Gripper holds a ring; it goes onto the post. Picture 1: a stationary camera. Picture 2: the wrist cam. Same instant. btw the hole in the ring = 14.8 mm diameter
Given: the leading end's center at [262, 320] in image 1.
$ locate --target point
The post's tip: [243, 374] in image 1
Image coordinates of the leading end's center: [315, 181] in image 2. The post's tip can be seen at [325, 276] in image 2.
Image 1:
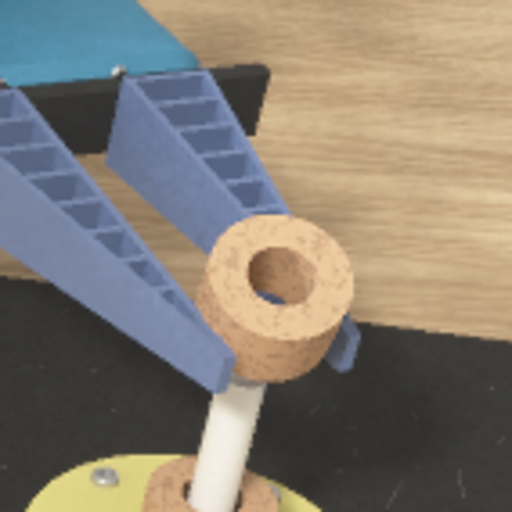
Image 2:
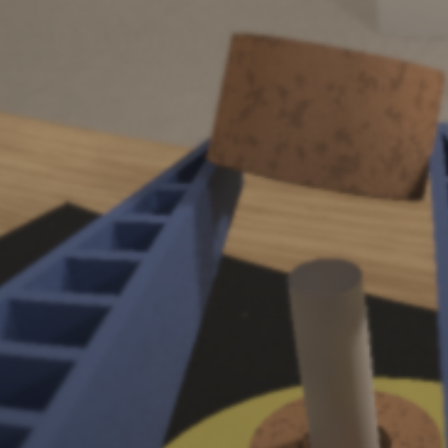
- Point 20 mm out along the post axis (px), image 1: [262, 297]
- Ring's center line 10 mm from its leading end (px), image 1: [272, 296]
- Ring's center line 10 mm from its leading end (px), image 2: [327, 112]
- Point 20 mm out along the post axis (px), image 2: [312, 155]
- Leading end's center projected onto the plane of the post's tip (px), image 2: [324, 270]
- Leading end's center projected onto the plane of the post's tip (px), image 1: [247, 378]

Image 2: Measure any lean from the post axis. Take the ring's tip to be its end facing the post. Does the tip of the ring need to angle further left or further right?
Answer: Further right

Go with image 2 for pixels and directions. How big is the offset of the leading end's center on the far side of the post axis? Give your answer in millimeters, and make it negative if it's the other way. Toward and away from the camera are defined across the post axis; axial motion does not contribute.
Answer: 2

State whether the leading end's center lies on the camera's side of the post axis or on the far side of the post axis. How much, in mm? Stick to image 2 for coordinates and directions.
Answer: 2 mm to the far side

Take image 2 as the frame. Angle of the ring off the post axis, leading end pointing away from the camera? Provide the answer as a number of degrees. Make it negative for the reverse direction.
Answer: -23

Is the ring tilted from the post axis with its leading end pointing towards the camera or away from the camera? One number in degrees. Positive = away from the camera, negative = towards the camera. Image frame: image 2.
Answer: -23

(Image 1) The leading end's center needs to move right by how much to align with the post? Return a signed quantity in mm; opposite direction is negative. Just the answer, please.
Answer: -1

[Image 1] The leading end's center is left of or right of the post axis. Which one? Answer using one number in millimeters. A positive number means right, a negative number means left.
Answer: 1

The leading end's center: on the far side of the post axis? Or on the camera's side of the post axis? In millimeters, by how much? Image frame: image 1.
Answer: 1 mm to the camera's side
